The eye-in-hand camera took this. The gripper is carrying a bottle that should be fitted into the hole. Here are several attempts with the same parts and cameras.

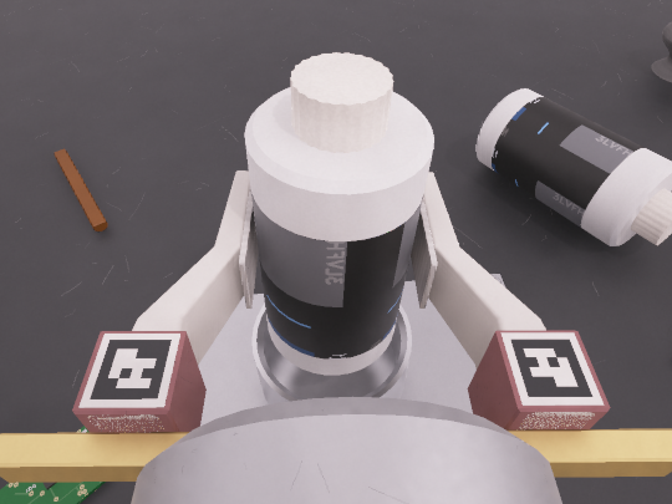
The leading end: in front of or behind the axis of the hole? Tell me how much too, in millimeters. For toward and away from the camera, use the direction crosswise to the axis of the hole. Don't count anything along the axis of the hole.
Behind, 3.3 mm

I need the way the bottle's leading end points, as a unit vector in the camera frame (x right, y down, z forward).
[-0.02, 0.70, 0.71]

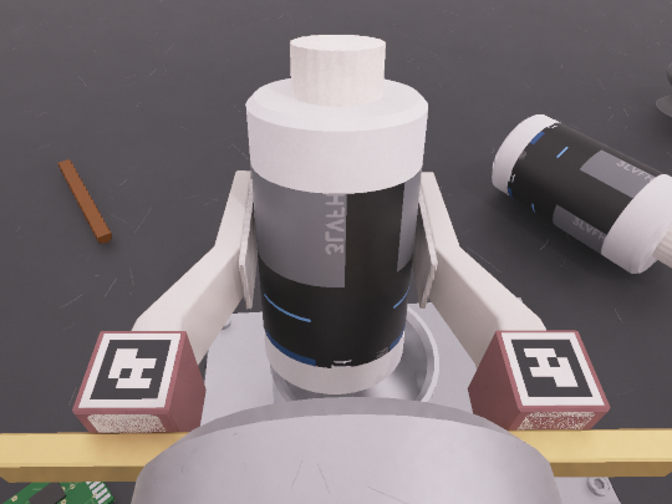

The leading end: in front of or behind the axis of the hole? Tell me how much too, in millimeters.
In front, 1.0 mm

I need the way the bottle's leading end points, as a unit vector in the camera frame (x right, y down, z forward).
[-0.01, 0.87, 0.49]

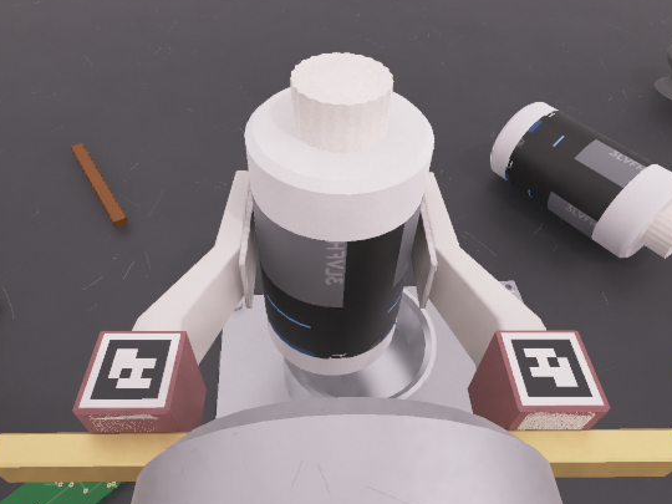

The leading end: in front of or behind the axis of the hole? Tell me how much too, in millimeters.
0.0 mm

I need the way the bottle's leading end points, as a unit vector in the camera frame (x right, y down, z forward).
[-0.02, 0.70, 0.71]

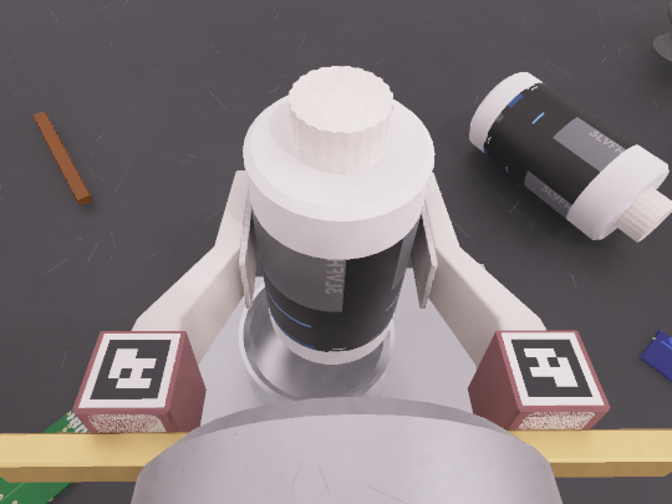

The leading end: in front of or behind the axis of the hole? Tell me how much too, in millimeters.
Behind, 6.5 mm

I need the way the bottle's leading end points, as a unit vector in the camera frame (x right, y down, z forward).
[-0.02, 0.61, 0.79]

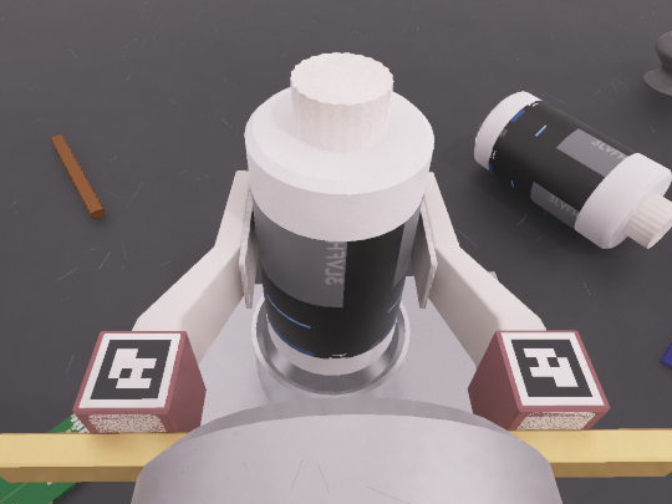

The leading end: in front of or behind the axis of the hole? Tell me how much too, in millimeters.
0.0 mm

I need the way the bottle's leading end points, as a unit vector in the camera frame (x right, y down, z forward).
[-0.02, 0.70, 0.71]
